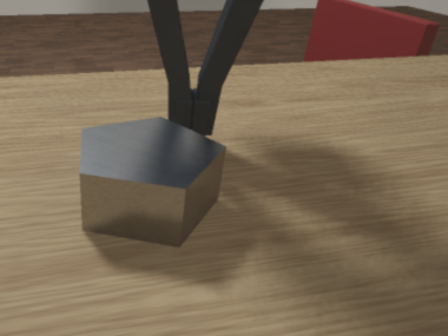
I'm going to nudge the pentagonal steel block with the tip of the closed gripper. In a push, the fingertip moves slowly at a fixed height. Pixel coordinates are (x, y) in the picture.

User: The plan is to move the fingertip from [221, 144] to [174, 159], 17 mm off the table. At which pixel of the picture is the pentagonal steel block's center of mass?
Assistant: [145, 175]

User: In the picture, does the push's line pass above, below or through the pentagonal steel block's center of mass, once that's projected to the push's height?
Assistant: Through it

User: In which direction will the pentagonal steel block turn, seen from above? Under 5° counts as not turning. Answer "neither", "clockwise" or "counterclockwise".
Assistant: neither
